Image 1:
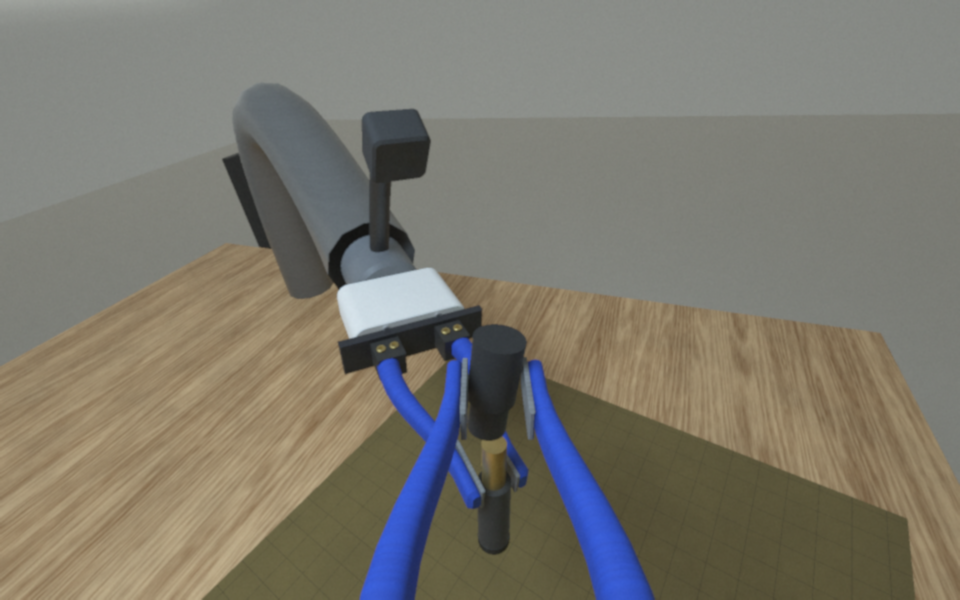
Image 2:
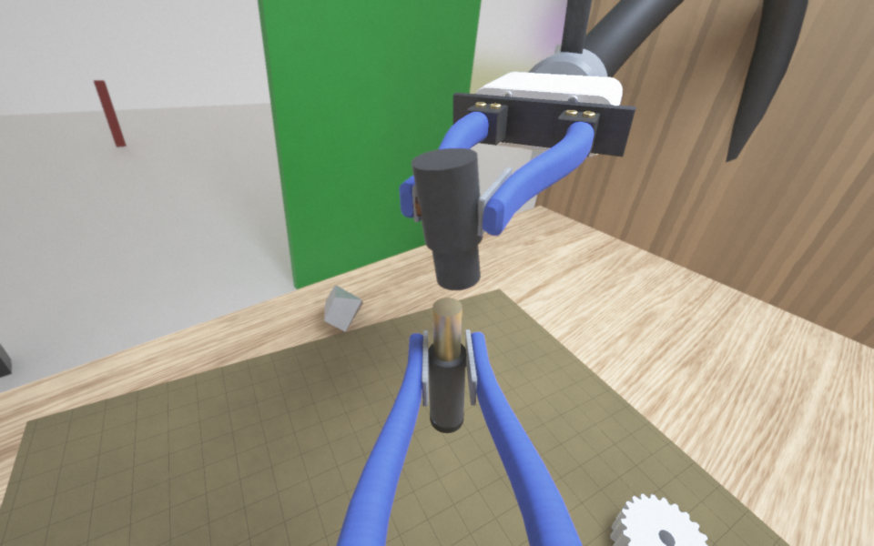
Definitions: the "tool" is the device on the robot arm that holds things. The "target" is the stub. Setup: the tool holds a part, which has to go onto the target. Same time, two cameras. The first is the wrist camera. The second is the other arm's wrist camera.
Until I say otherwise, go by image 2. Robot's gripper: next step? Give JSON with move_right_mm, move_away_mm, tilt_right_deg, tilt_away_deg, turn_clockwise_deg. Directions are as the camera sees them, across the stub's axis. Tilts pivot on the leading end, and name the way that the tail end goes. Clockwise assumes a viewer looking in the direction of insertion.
{"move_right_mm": -3.9, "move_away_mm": -1.1, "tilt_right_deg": 7, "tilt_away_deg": -1, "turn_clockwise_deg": 0}
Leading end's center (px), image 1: (486, 426)
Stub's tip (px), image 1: (494, 443)
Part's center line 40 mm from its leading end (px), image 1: (498, 346)
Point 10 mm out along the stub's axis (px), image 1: (494, 426)
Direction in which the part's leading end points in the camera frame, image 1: [-0.10, 0.88, 0.47]
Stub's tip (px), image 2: (447, 306)
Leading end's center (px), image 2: (458, 277)
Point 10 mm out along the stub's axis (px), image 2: (447, 285)
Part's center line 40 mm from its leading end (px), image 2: (445, 169)
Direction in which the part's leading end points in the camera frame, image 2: [0.13, 0.82, 0.55]
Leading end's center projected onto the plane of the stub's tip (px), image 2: (457, 305)
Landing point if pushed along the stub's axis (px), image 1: (486, 448)
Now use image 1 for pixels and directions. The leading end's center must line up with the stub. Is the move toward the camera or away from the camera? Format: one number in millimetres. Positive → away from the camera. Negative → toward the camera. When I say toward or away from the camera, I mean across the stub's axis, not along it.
2.6
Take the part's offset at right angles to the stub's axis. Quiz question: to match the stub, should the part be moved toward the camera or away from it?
Away from it
